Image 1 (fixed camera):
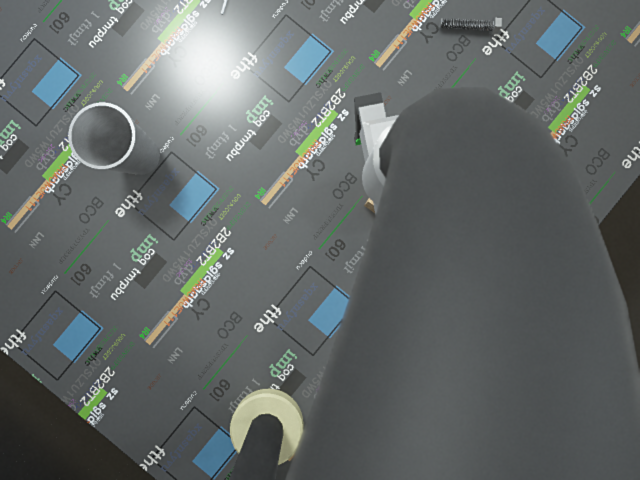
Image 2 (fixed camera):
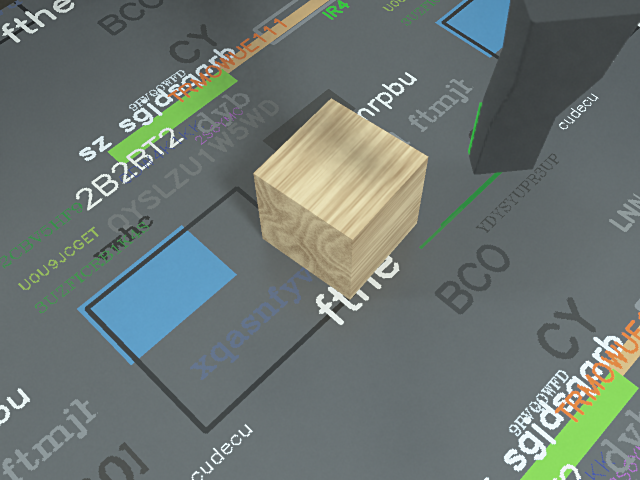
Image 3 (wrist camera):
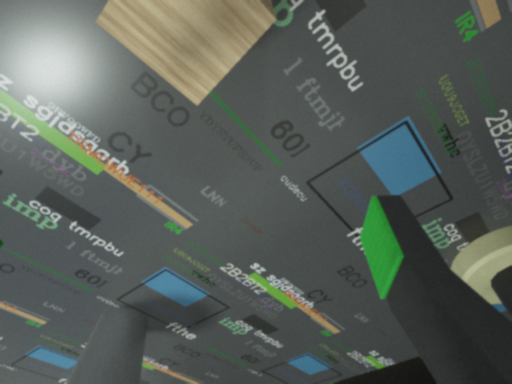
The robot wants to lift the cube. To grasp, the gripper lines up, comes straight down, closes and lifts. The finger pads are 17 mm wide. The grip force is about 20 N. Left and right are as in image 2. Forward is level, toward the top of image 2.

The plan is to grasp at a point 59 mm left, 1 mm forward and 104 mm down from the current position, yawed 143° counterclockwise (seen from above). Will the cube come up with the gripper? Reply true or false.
true
